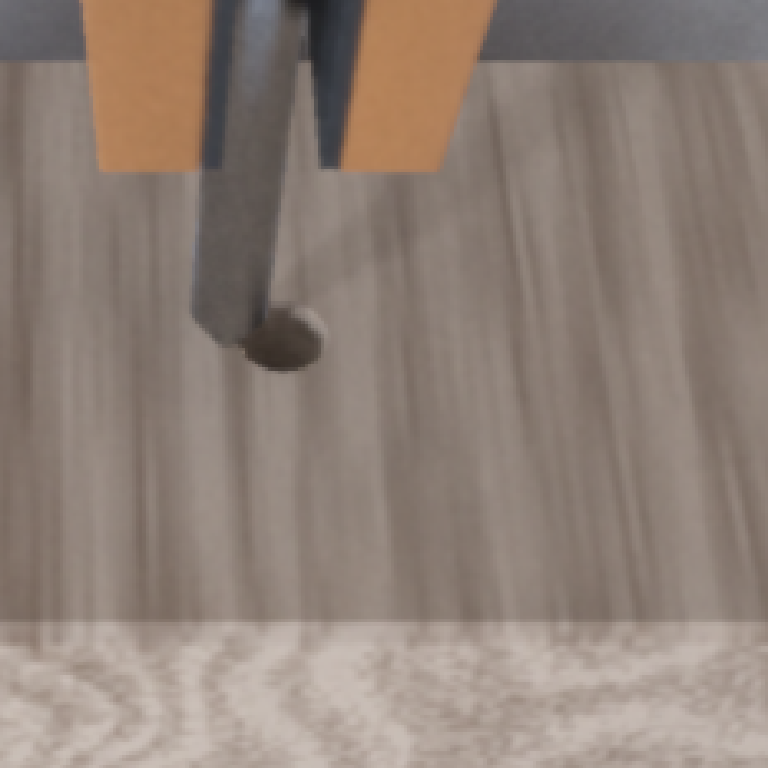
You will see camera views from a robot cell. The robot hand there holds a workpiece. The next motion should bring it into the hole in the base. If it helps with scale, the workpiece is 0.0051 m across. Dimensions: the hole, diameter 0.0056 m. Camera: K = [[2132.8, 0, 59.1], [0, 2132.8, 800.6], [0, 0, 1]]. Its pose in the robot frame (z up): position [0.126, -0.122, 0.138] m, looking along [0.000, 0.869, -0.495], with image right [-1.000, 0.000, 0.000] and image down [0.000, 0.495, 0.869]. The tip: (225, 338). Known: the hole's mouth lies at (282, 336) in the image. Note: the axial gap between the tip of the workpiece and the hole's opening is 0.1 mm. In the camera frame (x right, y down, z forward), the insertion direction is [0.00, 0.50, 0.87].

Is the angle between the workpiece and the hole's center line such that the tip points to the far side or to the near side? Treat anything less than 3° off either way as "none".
none
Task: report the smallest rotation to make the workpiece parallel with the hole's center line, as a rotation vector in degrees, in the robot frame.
[0, 0, 0]
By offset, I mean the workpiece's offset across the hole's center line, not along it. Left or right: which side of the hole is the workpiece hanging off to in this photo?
left
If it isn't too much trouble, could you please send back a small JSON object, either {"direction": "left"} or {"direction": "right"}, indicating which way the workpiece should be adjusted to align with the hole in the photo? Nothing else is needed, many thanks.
{"direction": "right"}
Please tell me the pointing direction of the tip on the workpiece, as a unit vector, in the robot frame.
[0.00, 1.00, 0.00]
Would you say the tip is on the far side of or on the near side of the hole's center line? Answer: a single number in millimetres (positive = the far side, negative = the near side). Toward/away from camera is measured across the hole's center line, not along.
-0.8
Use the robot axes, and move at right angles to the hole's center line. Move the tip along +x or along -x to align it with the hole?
-x
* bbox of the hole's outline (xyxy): [240, 304, 324, 368]
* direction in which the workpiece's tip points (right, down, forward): [0.00, 0.50, 0.87]
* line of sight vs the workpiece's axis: 42°
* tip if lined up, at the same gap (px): (282, 334)
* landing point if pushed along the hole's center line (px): (225, 340)
